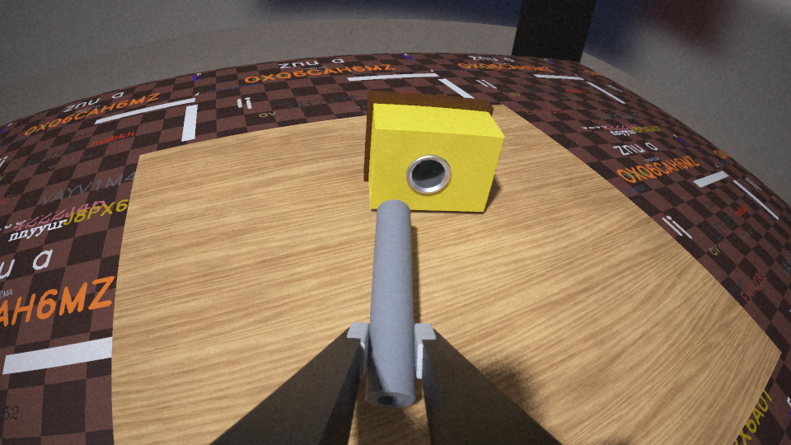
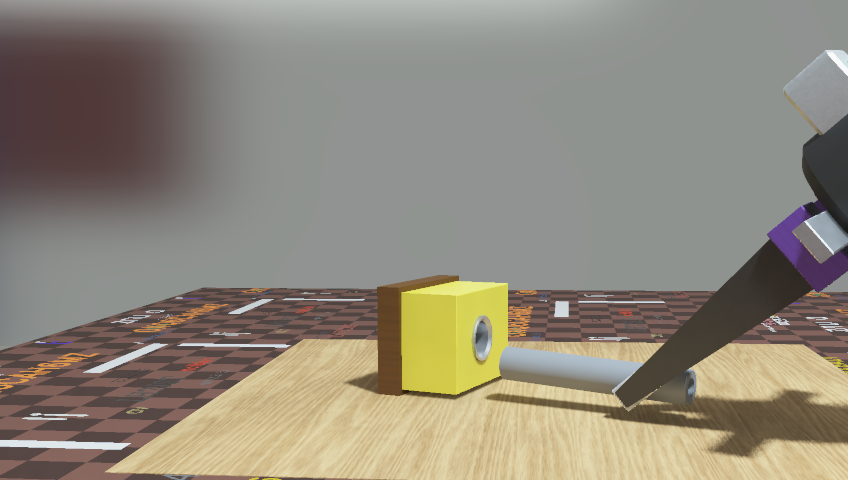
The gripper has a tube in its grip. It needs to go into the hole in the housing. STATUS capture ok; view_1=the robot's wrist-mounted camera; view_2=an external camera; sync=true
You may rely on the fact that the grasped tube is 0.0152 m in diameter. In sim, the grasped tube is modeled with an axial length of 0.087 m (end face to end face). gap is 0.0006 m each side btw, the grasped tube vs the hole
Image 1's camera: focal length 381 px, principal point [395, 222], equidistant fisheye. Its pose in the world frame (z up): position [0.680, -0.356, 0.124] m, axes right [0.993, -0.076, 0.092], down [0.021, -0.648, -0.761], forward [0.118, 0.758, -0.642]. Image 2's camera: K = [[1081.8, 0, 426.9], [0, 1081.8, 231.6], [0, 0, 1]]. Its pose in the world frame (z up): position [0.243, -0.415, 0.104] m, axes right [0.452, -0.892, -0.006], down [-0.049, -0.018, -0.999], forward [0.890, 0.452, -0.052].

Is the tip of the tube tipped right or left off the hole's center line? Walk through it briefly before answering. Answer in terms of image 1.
Tip at [393, 212]
50 mm back along its center line: [392, 304]
If it were straight, that would be at [403, 301]
The difference has a component of 12.3 px left
At about 2.81 px/mm, that's 12.3 / 2.81 = 4.4 mm
Its tail end leans asin(4.4 / 50) = 5° that way, so its tip points right
Final answer: Right
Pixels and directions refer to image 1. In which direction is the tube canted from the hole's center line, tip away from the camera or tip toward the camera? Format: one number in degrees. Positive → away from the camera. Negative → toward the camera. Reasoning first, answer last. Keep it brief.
Tip at [393, 212]
50 mm back along its center line: [392, 304]
If it were straight, that would be at [403, 301]
The difference has a component of 1.0 px away from the camera
At about 1.71 px/mm, that's 1.0 / 1.71 = 0.6 mm
Its tail end leans asin(0.6 / 50) = 1° that way, so its tip points toward the camera
Final answer: -1
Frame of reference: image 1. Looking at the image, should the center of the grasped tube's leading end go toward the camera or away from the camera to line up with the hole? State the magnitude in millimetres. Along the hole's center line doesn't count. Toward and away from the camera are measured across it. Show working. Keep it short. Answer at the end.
Image 1: tip at [393, 212], hole at [429, 175]
Image 2: tip at [506, 362], hole at [483, 338]
Let g be the gap along the axis, d the offset away from image 1's camera, and s the offset to the right in image 1
s ≈ -19.3 mm
In image 1 it looks 11.9 mm out along the axis: 0.57 g + 0.82 d + 0.08 s = 11.9
In image 2 it looks 11.2 mm out along the axis: 0.92 g + 0.17 d + 0.36 s = 11.2
Solving: g = 19.2 mm, d = 3.1 mm
Final answer: Toward, 3.1 mm
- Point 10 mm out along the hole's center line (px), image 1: [432, 187]
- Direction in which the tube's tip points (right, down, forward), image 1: [0.01, -0.67, 0.74]
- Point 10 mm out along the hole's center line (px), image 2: [502, 339]
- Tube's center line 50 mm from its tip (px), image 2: [608, 376]
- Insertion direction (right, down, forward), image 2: [-0.89, -0.02, 0.45]
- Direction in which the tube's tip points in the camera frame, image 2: [-0.85, -0.06, 0.52]
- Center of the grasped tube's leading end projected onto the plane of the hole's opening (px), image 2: [468, 359]
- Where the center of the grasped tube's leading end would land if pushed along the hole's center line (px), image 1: [390, 187]
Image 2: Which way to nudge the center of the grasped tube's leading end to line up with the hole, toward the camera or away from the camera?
Away
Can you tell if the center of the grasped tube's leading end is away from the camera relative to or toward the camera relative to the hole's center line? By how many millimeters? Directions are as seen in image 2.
Toward, 16.2 mm
